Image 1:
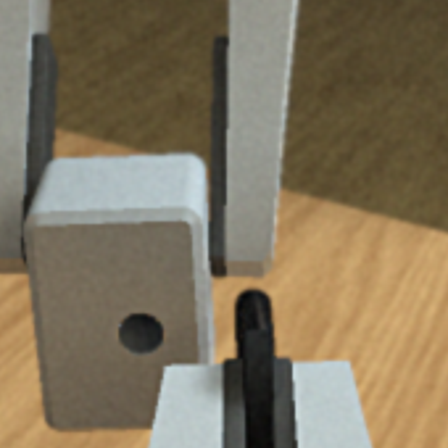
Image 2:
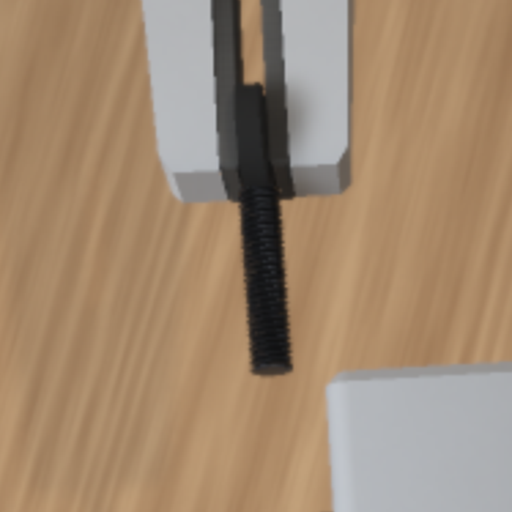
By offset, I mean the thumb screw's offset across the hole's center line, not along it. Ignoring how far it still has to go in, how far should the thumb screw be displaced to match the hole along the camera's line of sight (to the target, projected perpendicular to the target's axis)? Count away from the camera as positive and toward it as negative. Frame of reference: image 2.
+4.6 mm
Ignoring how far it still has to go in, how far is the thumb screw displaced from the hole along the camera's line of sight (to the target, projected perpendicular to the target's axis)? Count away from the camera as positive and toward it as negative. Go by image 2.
-4.6 mm
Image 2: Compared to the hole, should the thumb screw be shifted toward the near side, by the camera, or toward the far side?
Toward the far side, 4.6 mm.
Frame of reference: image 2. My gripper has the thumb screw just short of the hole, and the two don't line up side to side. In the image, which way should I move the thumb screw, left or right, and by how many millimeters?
Right, 15.3 mm
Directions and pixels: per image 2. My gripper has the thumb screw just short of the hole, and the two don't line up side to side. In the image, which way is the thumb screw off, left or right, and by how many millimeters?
Left, 15.3 mm
